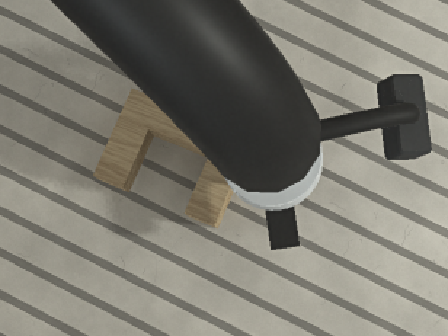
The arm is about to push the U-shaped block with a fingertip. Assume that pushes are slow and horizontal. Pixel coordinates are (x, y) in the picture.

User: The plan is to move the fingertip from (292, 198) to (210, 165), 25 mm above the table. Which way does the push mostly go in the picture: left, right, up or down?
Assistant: left

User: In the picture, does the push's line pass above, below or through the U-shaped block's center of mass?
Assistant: Through it

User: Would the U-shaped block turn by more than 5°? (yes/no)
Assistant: no
